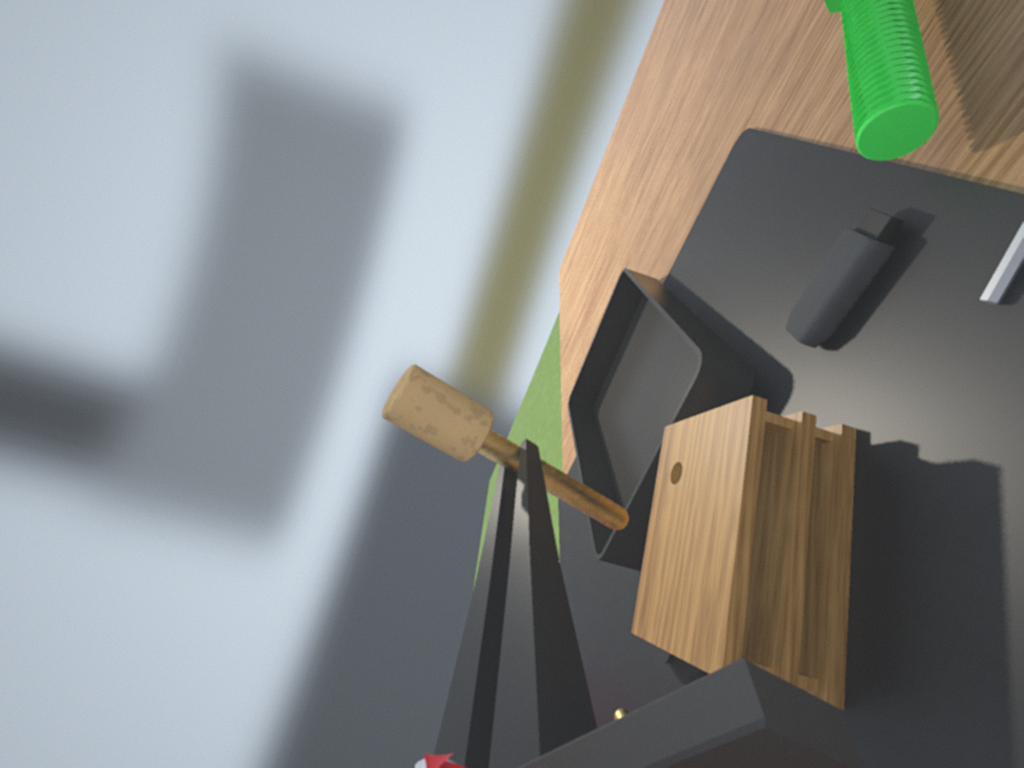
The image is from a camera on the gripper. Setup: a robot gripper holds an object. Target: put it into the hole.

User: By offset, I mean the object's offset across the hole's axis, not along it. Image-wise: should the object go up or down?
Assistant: Up
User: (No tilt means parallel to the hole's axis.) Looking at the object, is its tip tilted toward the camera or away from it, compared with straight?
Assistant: away
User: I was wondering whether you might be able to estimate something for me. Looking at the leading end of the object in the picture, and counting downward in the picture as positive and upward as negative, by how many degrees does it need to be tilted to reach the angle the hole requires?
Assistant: -13°
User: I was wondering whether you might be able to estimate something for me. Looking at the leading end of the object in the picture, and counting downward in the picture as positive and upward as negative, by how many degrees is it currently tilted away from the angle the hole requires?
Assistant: +13°
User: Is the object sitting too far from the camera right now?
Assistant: No
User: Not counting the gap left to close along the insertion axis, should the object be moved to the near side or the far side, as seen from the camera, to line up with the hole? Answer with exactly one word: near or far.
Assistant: far
